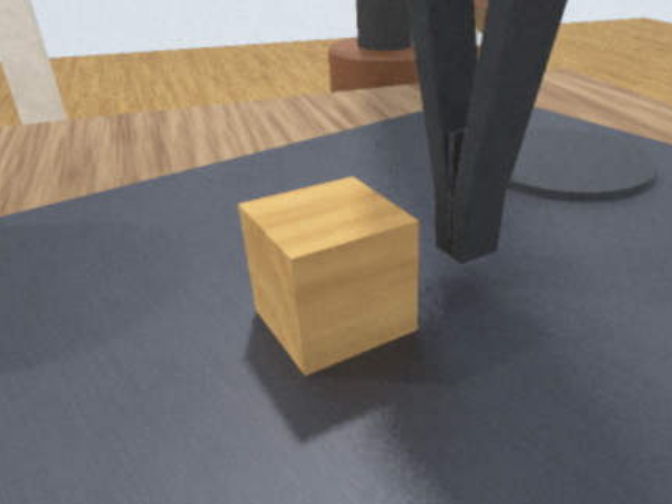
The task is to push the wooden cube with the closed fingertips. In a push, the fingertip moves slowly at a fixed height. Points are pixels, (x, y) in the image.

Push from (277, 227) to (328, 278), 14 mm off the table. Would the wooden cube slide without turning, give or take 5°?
Yes
